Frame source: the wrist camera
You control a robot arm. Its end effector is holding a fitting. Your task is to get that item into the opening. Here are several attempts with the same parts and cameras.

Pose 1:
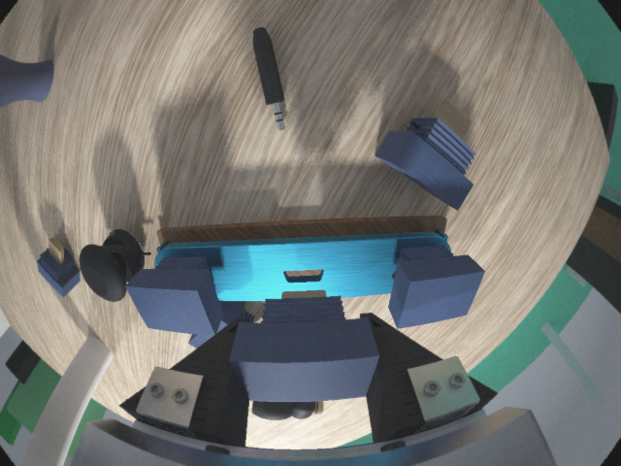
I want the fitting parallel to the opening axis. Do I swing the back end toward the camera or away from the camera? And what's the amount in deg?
0°
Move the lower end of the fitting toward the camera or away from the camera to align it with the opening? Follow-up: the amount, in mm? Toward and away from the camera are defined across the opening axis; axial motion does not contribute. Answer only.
0.0 mm
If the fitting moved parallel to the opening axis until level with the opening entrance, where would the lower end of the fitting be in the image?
[303, 276]

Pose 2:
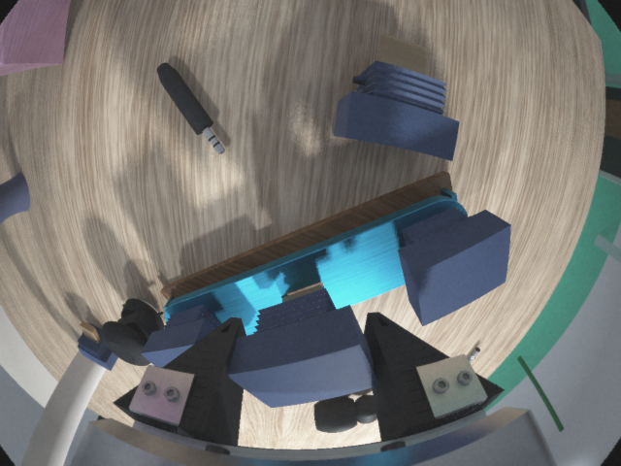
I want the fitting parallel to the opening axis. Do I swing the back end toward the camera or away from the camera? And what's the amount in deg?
0°
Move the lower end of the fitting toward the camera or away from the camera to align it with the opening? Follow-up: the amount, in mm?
0.0 mm
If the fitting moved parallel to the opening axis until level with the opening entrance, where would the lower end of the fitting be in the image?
[304, 295]

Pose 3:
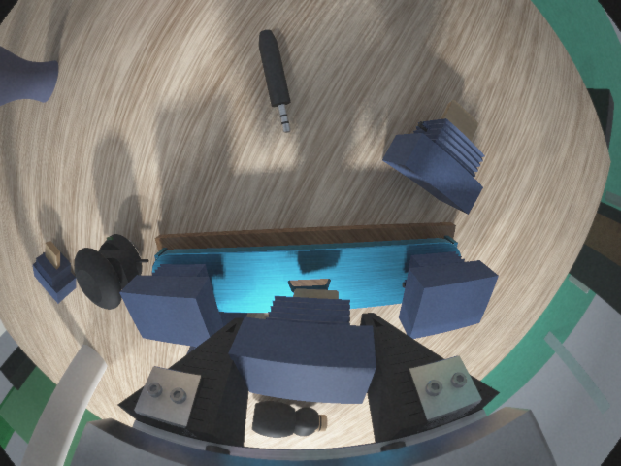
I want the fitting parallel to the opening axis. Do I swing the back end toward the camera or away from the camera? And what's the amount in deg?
Toward, 5°
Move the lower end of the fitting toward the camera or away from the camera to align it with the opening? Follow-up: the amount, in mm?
0.0 mm
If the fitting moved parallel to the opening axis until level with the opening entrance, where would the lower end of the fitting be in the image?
[315, 285]

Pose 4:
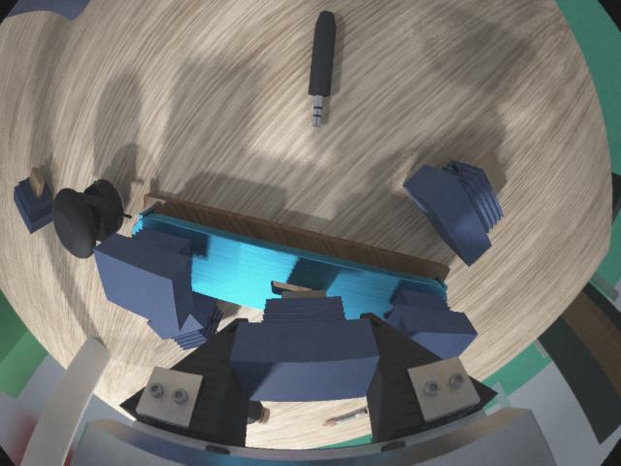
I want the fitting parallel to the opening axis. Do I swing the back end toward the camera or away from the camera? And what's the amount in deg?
0°
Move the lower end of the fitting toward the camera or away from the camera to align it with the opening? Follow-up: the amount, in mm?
Toward, 0.8 mm
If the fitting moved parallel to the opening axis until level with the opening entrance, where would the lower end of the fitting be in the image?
[304, 294]

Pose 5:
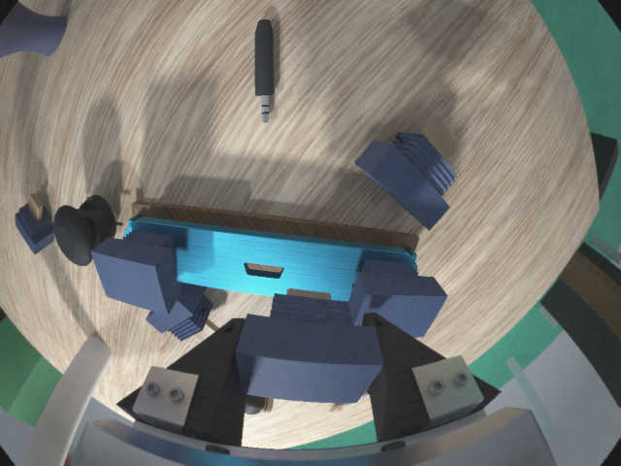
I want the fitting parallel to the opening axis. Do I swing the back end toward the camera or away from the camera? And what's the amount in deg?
0°
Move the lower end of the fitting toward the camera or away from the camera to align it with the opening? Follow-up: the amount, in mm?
Toward, 0.3 mm
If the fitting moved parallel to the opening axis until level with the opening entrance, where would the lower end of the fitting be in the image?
[307, 276]

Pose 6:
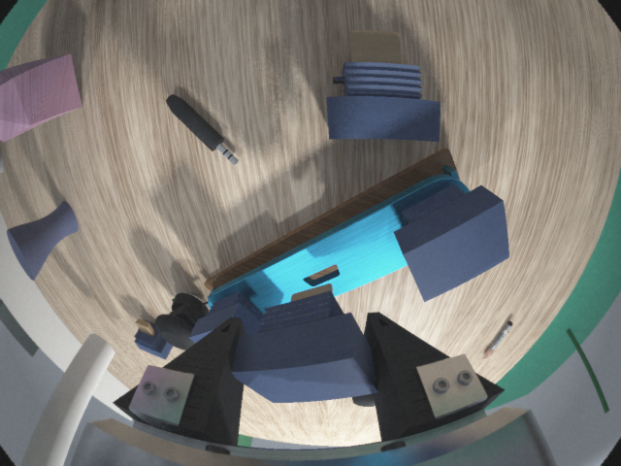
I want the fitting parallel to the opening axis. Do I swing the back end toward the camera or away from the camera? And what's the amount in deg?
Away, 1°
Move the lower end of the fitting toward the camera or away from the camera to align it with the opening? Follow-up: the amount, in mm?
Away, 4.4 mm
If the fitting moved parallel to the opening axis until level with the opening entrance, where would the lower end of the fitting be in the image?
[316, 269]

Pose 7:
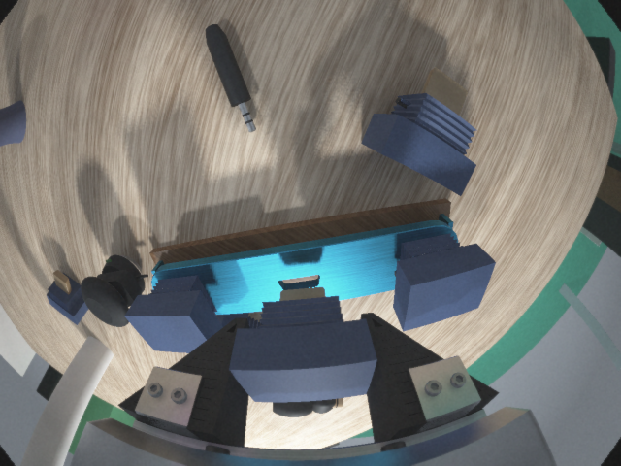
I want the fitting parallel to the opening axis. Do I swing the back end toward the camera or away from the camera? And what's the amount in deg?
0°
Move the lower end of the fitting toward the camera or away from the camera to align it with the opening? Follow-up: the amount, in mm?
Away, 1.3 mm
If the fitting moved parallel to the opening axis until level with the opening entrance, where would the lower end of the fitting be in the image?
[302, 281]

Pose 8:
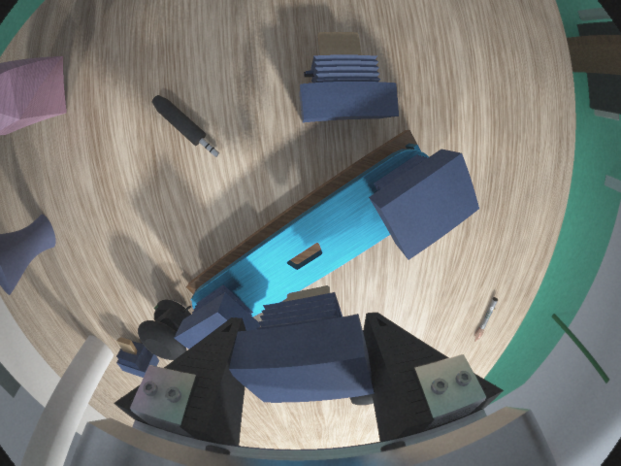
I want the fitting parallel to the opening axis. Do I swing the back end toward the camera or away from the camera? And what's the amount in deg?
Toward, 3°
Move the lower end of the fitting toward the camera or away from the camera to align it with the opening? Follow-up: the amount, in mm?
Toward, 5.0 mm
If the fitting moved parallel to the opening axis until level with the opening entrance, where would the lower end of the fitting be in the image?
[307, 265]
